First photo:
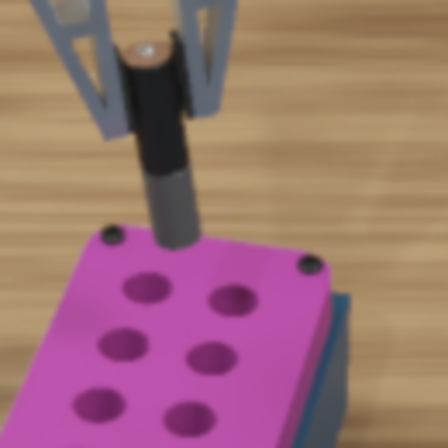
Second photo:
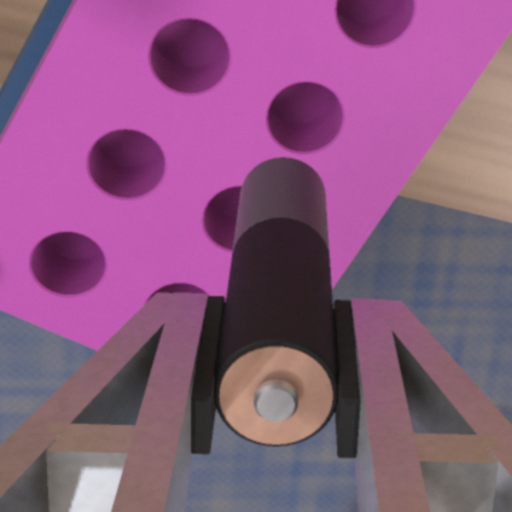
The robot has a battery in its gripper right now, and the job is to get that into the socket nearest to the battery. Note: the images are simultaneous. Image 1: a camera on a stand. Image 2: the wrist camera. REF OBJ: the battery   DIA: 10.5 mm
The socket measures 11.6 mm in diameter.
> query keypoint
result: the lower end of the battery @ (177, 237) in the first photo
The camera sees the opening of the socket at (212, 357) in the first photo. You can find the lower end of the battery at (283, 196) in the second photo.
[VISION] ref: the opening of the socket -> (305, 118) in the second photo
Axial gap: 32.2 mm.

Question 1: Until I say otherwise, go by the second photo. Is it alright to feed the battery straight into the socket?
No. Swing the battery's rear end 4° right and 6° away from the camera, pivoting on its tip. Move the battery 5 mm right and 4 mm away from the camera. Then slide it straight in.
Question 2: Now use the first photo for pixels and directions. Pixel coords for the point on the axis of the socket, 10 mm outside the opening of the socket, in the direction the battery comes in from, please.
(211, 322)
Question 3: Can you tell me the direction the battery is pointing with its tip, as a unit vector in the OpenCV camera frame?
[0.09, 0.71, 0.70]
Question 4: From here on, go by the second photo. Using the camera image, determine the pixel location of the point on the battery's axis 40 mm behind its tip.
(277, 370)
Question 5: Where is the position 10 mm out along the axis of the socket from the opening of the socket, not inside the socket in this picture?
(312, 145)
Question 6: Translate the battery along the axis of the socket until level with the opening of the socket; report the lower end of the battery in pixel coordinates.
(267, 99)
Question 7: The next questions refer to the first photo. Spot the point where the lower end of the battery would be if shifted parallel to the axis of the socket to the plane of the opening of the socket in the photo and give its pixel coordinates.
(182, 353)
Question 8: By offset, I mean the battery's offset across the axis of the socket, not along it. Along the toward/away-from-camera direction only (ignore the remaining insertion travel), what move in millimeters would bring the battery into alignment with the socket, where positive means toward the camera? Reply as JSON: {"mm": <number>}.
{"mm": 2}
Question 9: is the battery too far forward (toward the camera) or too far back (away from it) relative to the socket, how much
too far back, 2 mm
